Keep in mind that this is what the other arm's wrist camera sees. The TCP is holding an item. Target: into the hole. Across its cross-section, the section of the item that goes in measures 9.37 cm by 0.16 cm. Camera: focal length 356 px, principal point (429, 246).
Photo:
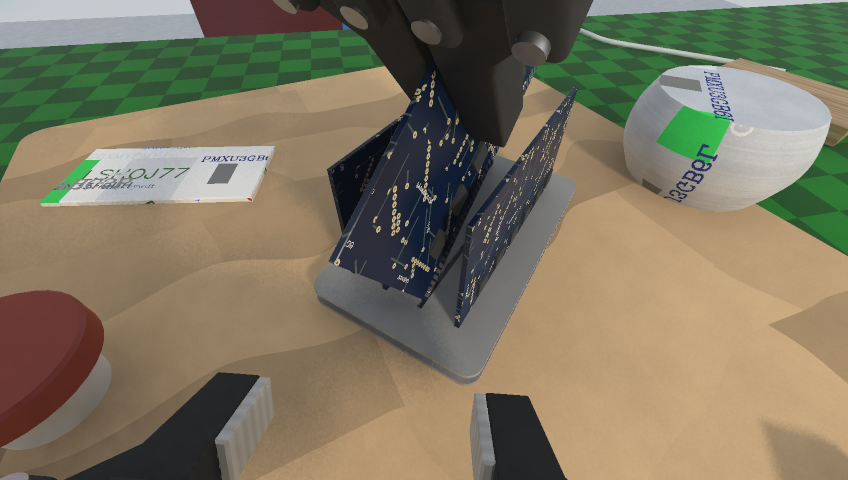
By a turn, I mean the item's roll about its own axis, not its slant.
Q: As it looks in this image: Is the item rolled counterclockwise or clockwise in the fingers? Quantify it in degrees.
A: 1° counterclockwise
